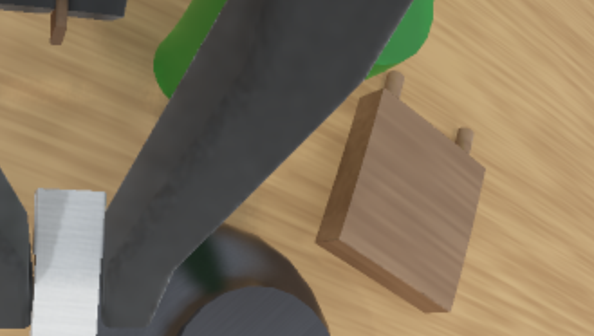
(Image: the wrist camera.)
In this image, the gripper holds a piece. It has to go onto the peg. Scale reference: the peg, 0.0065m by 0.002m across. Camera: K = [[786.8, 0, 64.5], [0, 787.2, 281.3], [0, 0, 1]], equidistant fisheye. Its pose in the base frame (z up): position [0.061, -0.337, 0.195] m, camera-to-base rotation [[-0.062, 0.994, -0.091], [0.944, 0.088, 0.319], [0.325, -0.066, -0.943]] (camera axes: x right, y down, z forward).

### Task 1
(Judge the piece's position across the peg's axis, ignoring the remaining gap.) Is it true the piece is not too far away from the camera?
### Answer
No
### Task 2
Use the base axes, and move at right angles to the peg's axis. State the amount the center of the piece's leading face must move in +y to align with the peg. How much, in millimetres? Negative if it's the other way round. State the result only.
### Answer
-9.6
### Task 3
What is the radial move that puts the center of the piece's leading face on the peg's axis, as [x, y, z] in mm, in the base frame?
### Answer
[-2.4, -9.6, 20.4]
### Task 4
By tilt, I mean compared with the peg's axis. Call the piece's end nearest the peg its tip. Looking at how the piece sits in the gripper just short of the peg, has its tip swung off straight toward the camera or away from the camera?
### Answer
Its tip has swung 17° toward the camera.
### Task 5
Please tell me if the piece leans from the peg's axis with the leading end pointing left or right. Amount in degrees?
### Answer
2° right
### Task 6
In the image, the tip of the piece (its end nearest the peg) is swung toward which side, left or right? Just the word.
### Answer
right
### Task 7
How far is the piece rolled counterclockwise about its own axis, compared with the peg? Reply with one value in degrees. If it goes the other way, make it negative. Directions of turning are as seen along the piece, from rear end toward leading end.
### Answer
+6
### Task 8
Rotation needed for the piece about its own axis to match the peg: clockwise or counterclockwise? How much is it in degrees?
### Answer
6° clockwise
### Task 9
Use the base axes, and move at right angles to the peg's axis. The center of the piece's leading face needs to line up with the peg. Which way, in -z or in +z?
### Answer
+z
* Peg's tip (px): (58, 35)
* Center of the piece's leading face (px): (69, 190)
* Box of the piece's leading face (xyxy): [34, 187, 107, 193]
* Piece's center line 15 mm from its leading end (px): (64, 273)
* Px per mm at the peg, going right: 6.2
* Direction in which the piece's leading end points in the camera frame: [0.05, -0.99, -0.09]
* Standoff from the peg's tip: 19.0 mm
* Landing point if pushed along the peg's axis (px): (71, 94)
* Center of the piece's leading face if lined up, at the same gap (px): (54, 144)
